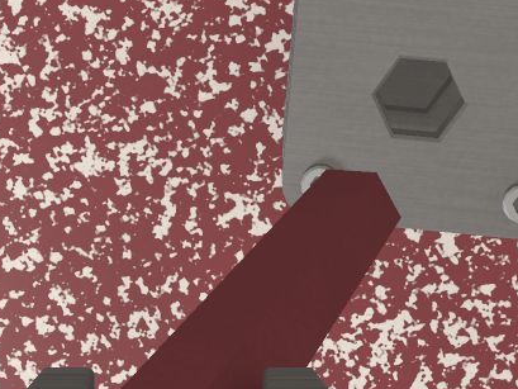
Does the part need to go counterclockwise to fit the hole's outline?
No
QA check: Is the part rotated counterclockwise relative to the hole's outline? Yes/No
Yes
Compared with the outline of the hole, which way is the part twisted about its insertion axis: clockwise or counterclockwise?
It's twisted counterclockwise.
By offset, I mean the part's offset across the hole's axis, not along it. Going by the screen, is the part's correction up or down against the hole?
The correction is up on the screen.
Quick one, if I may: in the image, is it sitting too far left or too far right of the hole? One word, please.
left
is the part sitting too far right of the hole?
no
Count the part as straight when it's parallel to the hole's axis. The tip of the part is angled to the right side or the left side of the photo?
It is angled to the right side.
